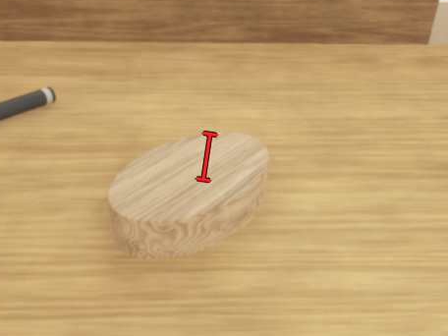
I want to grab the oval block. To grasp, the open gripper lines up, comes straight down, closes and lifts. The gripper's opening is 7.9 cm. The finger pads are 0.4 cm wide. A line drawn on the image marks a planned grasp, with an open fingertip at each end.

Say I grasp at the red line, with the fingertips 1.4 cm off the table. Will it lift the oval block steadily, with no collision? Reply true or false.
false
